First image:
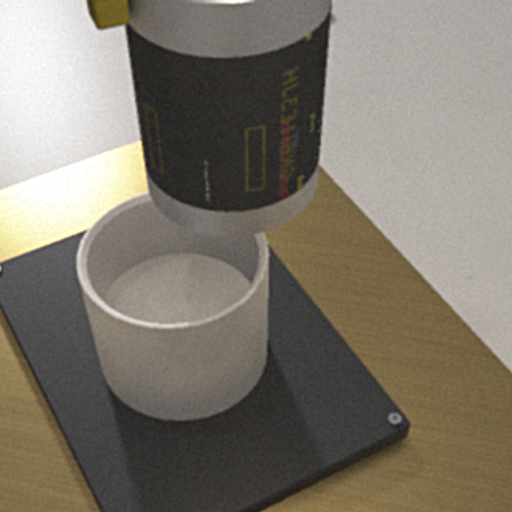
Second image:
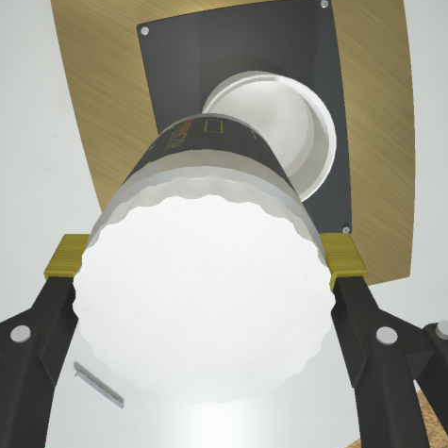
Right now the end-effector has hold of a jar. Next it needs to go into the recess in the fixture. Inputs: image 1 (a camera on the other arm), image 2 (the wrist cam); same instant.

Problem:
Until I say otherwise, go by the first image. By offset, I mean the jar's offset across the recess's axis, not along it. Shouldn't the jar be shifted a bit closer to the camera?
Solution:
Yes
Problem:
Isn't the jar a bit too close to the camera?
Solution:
No
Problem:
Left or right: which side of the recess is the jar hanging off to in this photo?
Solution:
right
